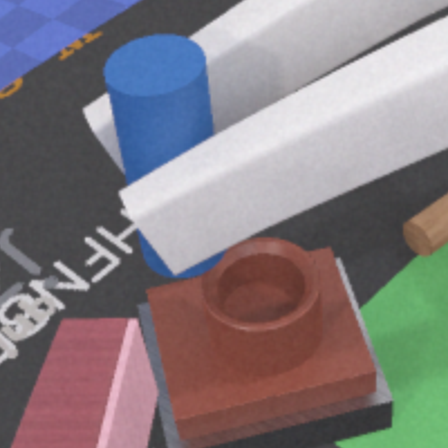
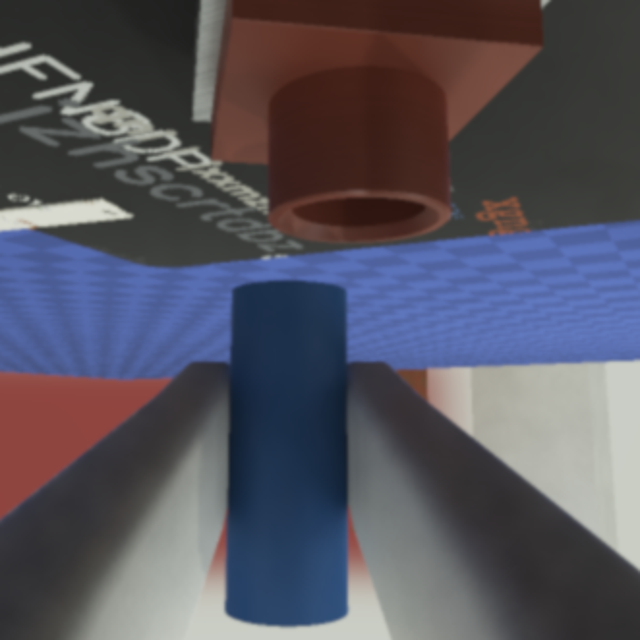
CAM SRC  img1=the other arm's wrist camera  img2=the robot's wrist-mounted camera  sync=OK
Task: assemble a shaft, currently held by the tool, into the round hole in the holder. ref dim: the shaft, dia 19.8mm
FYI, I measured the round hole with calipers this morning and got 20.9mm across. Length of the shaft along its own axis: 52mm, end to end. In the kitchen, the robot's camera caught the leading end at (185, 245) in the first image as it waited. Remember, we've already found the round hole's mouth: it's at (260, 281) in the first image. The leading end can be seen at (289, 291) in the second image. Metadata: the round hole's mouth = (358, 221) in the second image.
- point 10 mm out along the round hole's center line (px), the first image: (257, 252)
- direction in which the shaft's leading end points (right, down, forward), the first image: [-0.05, 0.55, 0.83]
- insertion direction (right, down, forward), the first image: [-0.05, 0.54, 0.84]
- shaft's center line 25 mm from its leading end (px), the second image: (288, 439)
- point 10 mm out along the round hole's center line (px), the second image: (359, 284)
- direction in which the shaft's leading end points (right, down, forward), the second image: [0.01, -0.99, 0.17]
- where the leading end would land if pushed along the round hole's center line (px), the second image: (289, 243)
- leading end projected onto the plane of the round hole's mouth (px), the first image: (189, 269)
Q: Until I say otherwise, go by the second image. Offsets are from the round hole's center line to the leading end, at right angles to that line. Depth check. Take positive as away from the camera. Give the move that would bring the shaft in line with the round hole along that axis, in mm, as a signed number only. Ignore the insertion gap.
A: -13.2
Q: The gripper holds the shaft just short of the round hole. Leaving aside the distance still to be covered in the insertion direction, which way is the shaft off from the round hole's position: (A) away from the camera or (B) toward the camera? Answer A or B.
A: A
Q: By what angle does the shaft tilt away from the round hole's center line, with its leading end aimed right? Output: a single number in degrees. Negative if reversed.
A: 0
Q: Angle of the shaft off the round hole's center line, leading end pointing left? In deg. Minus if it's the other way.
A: 0
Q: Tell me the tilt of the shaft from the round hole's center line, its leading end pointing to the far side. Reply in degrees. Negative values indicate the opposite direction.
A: 1
